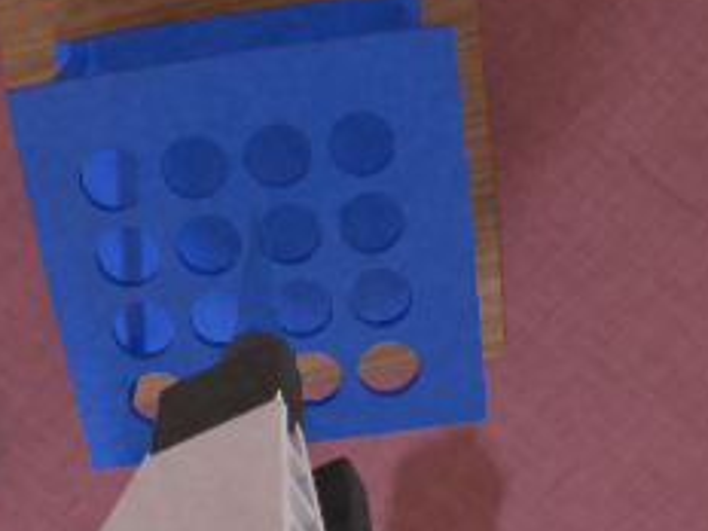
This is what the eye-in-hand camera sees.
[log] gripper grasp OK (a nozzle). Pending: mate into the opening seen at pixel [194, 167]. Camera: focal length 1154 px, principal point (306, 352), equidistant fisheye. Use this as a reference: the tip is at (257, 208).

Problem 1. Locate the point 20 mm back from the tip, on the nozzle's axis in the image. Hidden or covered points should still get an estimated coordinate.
(257, 258)
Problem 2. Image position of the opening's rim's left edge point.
(161, 163)
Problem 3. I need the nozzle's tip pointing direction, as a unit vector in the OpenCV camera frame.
[-0.04, -0.55, 0.84]
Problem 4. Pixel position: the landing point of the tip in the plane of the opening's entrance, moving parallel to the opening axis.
(257, 203)
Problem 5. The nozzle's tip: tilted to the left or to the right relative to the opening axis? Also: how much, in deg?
1.5 degrees left
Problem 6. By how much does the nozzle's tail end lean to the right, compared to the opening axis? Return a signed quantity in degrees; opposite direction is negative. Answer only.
1.5
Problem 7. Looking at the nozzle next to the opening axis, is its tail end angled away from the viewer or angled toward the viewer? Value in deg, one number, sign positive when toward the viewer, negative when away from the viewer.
-7.6
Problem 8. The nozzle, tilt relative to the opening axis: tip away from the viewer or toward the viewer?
Toward
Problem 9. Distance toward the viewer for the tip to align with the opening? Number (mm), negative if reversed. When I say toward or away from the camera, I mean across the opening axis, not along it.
5.7
